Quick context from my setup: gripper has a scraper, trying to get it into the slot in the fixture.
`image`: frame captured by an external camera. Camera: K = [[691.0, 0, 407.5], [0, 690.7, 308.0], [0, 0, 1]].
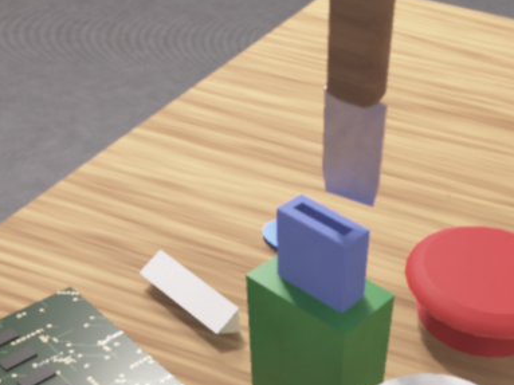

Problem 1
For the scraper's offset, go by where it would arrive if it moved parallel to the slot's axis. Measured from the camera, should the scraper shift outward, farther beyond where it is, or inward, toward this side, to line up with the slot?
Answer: Inward
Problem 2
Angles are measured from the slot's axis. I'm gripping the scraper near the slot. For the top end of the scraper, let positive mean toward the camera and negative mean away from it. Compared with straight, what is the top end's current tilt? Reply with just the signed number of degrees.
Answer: 6
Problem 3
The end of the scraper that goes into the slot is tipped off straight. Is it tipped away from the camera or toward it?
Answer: away
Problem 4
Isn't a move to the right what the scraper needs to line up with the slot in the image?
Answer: No
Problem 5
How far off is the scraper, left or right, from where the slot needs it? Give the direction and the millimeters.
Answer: 8 mm right
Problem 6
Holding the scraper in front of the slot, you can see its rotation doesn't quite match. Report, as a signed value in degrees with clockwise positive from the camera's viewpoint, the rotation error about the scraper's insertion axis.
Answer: -16 degrees
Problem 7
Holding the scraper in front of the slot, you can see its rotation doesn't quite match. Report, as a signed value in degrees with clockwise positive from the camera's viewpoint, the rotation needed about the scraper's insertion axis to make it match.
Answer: +16 degrees
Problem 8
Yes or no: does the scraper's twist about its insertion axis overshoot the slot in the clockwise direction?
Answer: No
